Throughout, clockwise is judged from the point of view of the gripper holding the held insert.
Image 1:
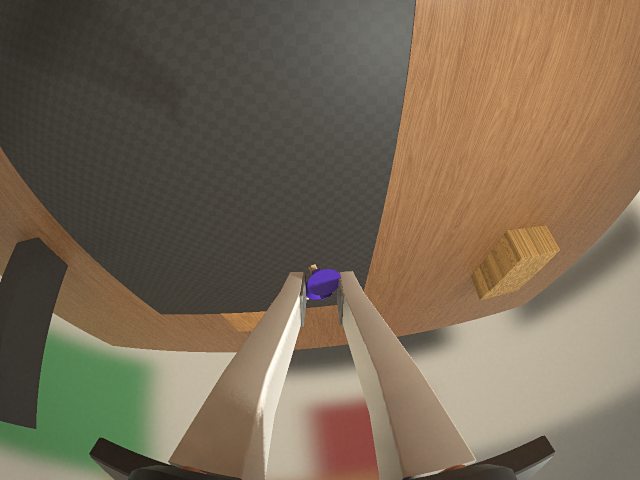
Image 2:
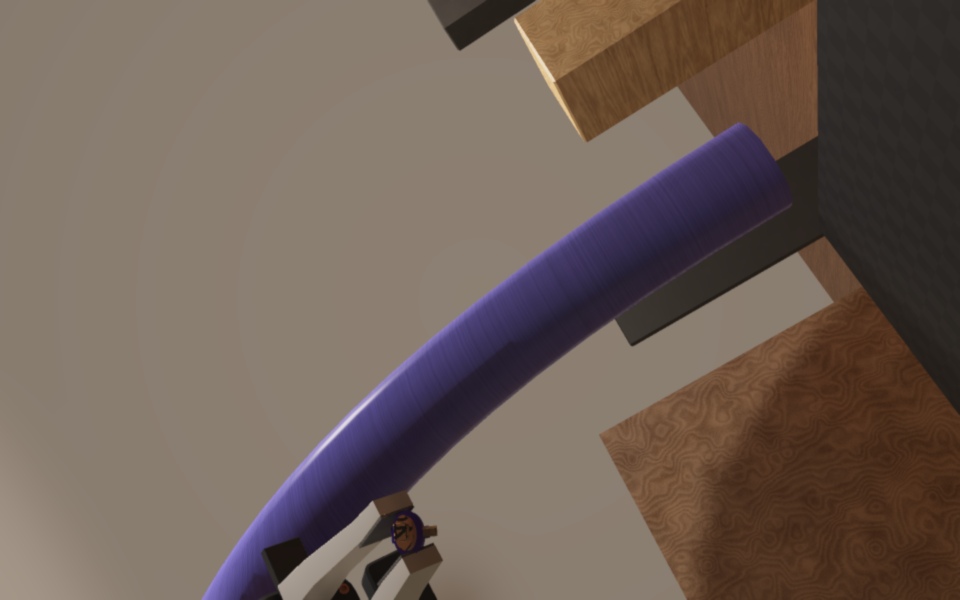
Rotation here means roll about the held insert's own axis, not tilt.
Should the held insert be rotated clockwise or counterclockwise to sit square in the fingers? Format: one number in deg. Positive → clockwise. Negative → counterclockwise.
24
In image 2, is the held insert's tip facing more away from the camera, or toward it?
Toward
